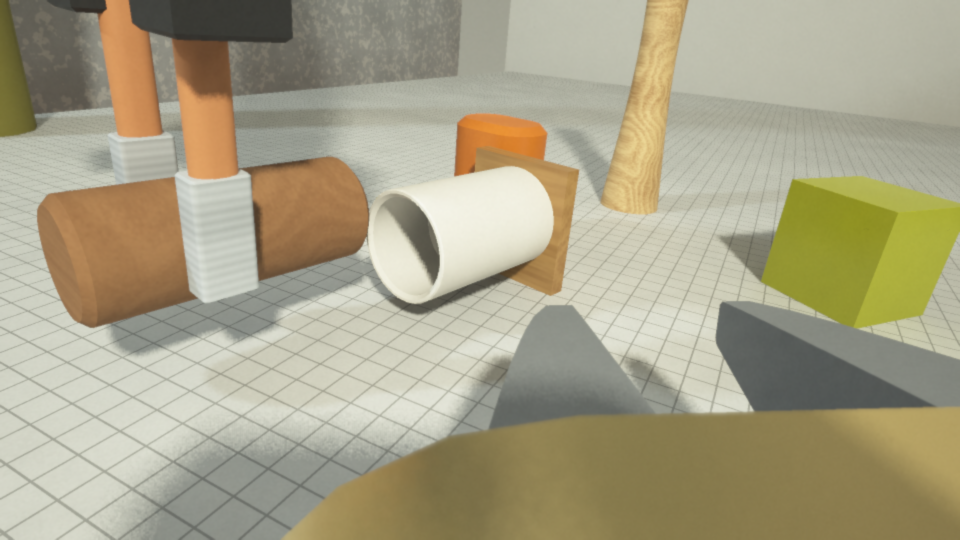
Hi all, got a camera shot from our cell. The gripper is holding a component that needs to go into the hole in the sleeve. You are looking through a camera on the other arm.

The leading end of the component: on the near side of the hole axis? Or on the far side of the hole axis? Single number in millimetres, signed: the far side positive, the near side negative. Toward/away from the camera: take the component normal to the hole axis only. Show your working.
Tip at (342, 205), hole at (401, 247)
Gap along the axis ≈ 7.7 mm
Pushed straight in, it lands at (363, 201)
Its miss has a component of 24.7 px to the far side
Scale that way ≈ 2.0 px/mm
Offset = 24.7 / 2.0 = 12.4 mm
Answer: 12.4
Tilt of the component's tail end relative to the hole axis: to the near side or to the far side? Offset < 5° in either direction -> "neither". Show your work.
If it were straight, the component would be seen about 57° from end-on
It's seen about 57° from end-on
Its tail end leans 57 - 57 = 0°
Answer: neither
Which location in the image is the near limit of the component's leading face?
(366, 198)
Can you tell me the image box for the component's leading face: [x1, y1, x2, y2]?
[318, 162, 369, 247]
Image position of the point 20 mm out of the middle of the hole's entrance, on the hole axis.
(344, 264)
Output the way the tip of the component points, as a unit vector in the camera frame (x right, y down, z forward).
[0.67, -0.25, 0.70]
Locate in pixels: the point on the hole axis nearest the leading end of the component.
(381, 254)
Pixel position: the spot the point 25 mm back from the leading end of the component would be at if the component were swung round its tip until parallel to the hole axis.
(263, 222)
